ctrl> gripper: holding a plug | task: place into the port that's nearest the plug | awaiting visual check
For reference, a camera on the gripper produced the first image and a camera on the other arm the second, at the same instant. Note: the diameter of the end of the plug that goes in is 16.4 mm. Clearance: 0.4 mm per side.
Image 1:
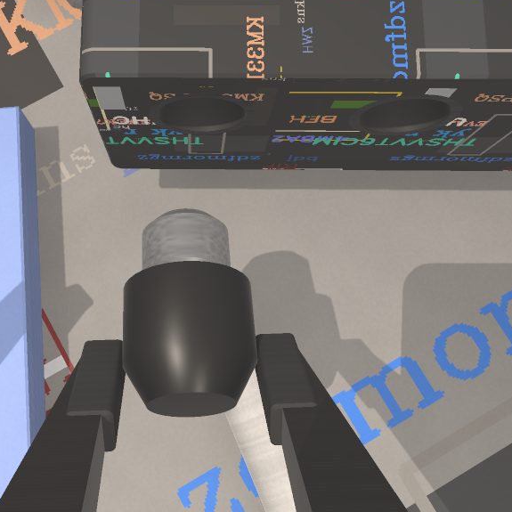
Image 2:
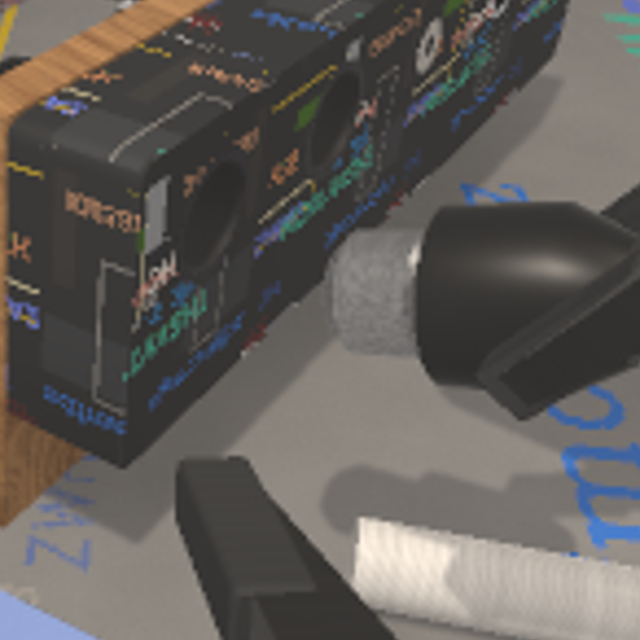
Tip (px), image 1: (184, 224)
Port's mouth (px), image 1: (202, 115)
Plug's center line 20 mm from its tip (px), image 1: (188, 321)
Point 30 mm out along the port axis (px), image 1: (201, 268)
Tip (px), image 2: (341, 291)
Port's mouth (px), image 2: (214, 216)
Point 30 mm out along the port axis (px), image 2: (419, 286)
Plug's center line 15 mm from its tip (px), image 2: (456, 295)
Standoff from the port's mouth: 21 mm
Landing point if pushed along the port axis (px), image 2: (201, 241)
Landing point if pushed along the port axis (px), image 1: (185, 120)

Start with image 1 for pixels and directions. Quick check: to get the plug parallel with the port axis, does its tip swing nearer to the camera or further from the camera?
Nearer

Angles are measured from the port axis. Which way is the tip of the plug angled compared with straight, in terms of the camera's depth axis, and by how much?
Away from the camera, 19°

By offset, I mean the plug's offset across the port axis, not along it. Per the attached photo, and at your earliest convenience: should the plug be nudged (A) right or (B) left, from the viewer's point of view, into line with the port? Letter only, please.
A

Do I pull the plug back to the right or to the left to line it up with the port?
right

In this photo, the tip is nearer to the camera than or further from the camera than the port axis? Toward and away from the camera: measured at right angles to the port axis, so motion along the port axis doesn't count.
Further

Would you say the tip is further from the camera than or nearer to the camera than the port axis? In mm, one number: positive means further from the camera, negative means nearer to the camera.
3

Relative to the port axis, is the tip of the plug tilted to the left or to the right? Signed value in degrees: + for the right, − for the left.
-3

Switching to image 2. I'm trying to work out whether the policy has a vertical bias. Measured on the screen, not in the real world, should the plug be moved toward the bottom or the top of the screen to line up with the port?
Top

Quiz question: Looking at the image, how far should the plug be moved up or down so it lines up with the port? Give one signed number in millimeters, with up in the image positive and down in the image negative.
+4 mm
